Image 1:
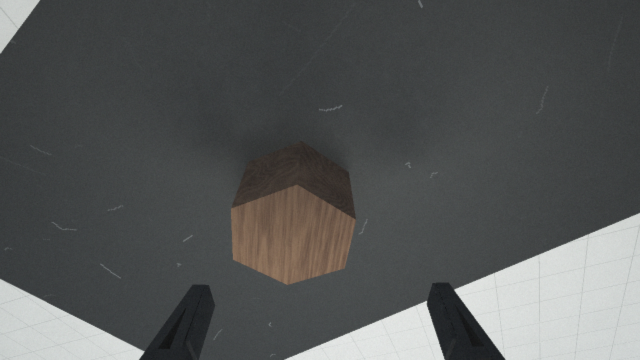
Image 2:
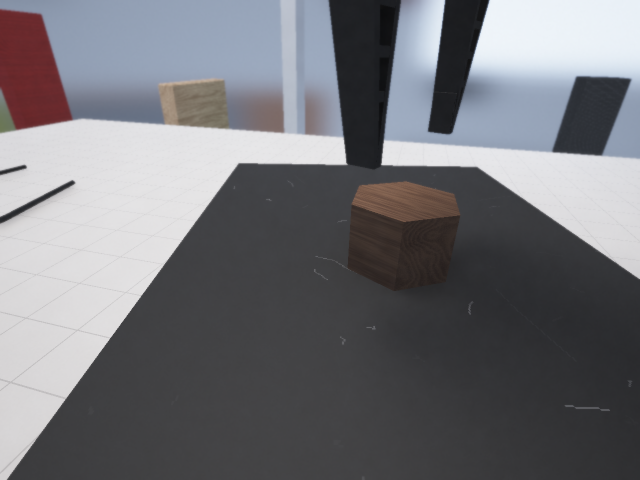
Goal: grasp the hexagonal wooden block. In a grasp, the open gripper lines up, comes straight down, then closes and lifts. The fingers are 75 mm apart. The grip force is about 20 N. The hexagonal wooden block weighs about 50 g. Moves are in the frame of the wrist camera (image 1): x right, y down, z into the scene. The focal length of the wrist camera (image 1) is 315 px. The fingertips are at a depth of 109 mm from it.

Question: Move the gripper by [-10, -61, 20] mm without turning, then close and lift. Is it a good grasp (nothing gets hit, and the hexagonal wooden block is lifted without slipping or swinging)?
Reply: No
